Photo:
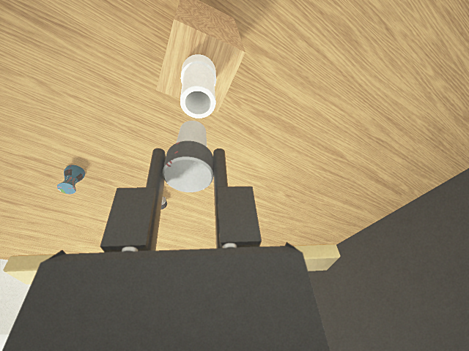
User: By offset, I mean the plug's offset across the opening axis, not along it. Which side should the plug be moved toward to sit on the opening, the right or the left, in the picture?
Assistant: right
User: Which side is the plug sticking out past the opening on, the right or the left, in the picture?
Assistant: left
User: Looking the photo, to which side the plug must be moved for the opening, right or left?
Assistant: Right
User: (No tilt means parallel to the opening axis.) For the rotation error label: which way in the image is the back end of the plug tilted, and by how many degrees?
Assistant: Left, 2°
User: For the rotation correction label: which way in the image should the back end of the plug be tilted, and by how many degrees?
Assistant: Right, 2°
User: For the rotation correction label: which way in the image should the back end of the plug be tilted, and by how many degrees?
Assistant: Right, 2°
